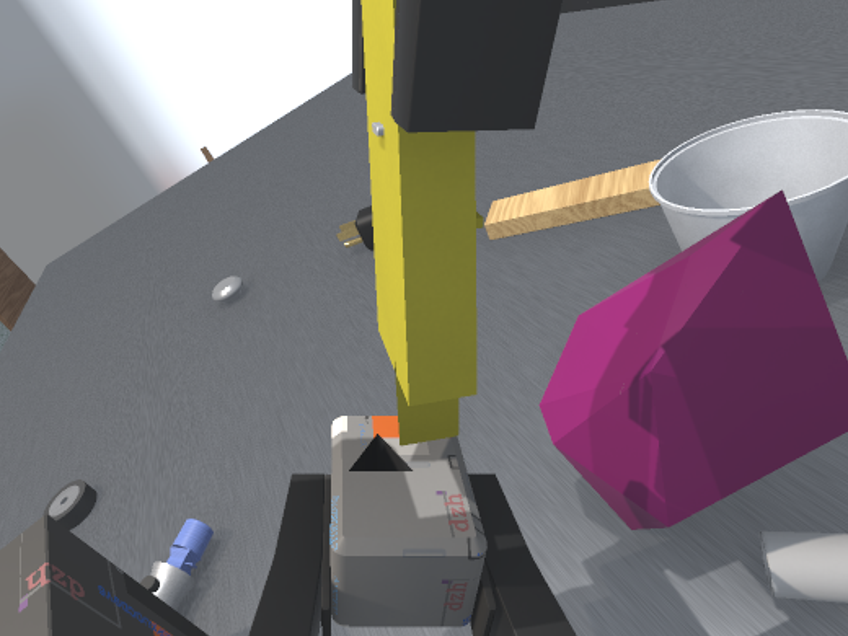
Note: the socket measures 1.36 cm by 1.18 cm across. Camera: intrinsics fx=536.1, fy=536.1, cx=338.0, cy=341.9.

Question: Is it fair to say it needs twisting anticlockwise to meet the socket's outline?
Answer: No
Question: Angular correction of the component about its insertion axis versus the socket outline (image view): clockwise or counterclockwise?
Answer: clockwise
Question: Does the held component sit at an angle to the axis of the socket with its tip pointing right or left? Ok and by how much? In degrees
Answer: 6.2° right
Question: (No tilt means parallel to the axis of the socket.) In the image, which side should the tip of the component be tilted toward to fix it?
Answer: Left
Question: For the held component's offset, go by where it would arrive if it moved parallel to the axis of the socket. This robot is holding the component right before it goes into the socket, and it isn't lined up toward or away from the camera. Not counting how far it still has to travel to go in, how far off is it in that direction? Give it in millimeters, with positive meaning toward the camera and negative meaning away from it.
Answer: -5 mm
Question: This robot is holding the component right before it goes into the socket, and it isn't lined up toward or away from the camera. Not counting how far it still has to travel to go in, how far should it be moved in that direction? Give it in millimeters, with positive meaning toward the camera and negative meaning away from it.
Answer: +5 mm
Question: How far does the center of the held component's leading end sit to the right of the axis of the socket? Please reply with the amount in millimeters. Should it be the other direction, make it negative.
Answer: +9
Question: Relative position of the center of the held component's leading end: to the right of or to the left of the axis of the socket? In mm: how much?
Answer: 9 mm right
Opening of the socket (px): (379, 457)
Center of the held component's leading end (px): (424, 430)
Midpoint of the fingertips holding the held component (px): (424, 103)
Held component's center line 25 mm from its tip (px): (421, 330)
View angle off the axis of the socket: 46.0°
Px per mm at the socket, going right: 4.7
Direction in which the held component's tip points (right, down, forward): [0.11, 0.84, 0.52]
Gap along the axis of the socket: 5 mm
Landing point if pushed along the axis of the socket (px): (422, 446)
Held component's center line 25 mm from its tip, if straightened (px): (436, 330)
